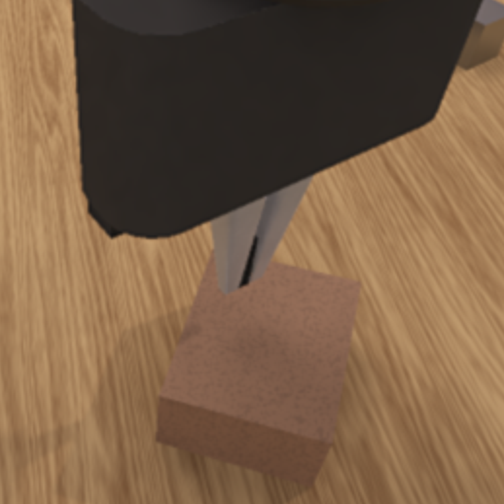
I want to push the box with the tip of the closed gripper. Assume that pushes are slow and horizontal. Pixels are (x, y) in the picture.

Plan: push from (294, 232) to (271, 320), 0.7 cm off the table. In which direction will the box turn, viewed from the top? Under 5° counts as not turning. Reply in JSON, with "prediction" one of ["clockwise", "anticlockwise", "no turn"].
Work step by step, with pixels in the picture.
In the picture, it goes mostly down.
The center of mass is at (259, 360). Projected to the push's height, it's at (256, 373).
The push's line passes through the center of mass.
Pushing down, through the center of mass, slides it with almost no turn.
Answer: {"prediction": "no turn"}
